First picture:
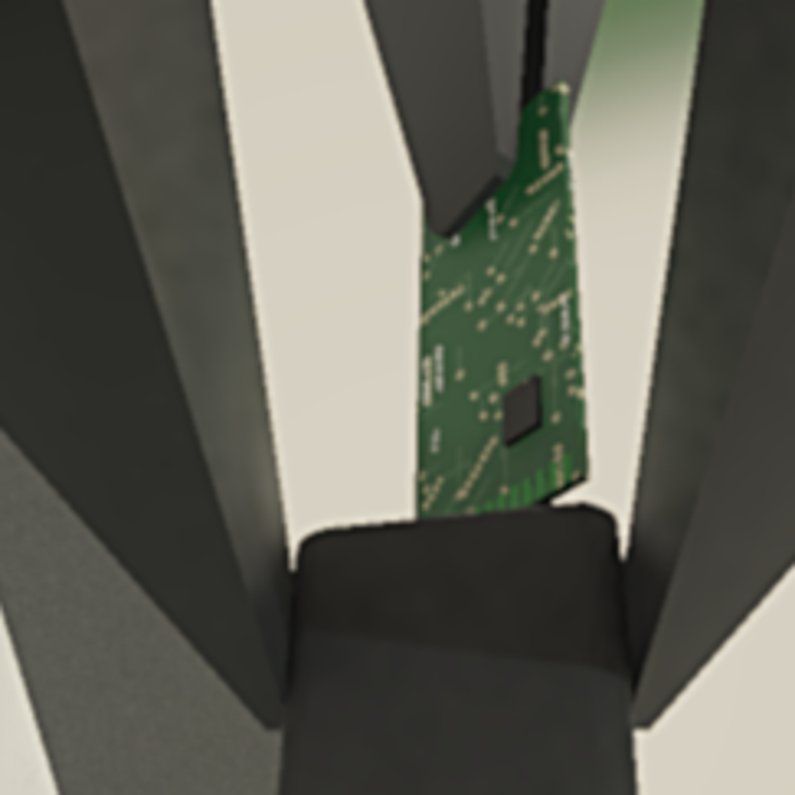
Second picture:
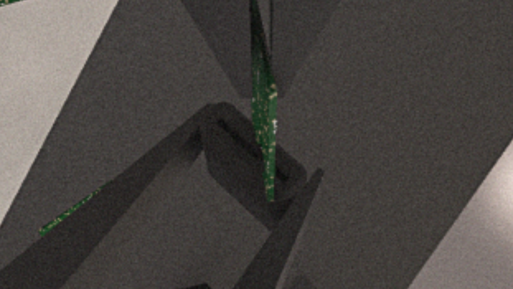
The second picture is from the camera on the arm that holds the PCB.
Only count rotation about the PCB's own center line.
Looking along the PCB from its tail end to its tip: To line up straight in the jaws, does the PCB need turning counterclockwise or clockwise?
Clockwise
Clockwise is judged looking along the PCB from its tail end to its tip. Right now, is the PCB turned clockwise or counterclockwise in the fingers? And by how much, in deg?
Counterclockwise, 10 deg
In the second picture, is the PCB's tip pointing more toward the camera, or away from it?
Away
